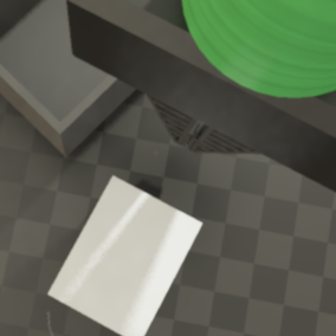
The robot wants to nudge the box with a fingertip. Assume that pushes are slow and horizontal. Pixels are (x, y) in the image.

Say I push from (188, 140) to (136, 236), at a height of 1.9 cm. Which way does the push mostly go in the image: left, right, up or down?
down

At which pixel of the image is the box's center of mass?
(124, 259)

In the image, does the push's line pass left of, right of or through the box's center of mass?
Through it

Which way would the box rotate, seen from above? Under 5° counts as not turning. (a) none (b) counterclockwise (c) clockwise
a
